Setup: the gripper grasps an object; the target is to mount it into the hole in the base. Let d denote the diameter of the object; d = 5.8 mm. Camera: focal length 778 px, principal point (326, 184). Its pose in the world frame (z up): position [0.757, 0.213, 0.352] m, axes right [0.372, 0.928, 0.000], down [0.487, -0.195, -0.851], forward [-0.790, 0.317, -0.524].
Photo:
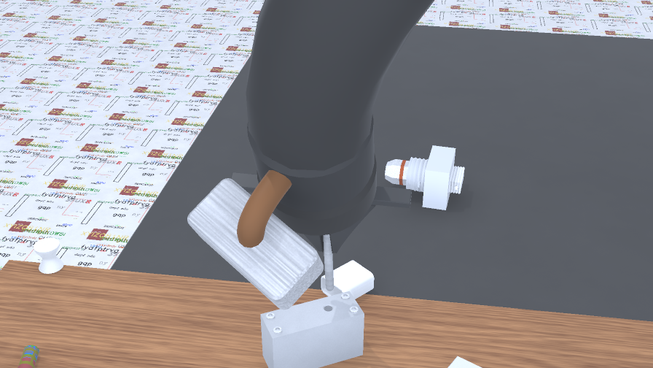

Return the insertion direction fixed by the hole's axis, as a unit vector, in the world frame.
[0.00, 0.00, -1.00]
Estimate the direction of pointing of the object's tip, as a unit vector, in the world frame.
[0.04, 0.03, -1.00]
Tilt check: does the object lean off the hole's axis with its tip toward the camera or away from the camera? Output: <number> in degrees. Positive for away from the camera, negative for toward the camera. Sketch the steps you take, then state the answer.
If it were straight, the object would be seen about 51° from end-on
It's seen about 52° from end-on
Its rear end leans 52 - 51 = 1° away from the camera, so its tip points toward the camera
Answer: -1
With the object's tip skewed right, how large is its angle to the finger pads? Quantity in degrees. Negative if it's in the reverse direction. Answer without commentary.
+3
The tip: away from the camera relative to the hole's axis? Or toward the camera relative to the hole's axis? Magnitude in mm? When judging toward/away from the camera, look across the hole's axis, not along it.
Away, 7.7 mm
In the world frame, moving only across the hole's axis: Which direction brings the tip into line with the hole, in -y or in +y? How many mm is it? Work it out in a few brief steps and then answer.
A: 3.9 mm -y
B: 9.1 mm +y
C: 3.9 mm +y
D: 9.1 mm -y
Move right ≈ -1.1 mm, along [0.38, 0.93, 0.00]
Move away from the camera ≈ -7.7 mm, along [-0.93, 0.38, 0.00]
y: -1.1 × 0.93 + -7.7 × 0.38 = -3.9 mm
Answer: A
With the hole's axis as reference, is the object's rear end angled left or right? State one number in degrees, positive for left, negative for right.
+2
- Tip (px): (329, 290)
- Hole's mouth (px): (328, 307)
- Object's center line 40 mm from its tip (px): (327, 242)
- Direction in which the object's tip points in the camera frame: [0.04, 0.86, 0.50]
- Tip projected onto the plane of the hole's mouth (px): (329, 300)
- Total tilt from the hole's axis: 3 degrees
